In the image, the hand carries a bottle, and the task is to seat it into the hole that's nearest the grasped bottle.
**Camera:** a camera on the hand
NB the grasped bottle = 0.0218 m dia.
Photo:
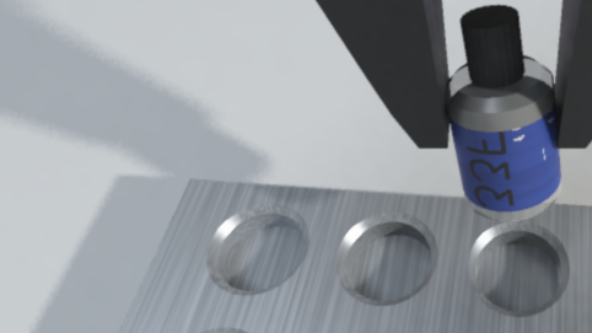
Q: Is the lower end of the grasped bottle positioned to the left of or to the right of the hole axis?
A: Left

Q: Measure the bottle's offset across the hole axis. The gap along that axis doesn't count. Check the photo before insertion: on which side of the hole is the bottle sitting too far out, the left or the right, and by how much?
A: The left, 1.9 mm

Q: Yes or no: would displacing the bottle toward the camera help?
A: Yes

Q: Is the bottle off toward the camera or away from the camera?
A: away from the camera

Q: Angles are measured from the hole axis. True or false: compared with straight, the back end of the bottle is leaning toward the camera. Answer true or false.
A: false

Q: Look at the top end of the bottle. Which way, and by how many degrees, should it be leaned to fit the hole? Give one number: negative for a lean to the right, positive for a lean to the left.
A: -7°
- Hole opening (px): (518, 266)
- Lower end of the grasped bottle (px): (513, 194)
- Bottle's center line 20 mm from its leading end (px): (503, 119)
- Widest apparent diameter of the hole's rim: 87 px
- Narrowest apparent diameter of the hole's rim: 81 px
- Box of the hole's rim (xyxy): [475, 227, 561, 309]
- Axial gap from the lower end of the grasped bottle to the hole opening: 30.9 mm
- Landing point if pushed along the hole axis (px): (512, 252)
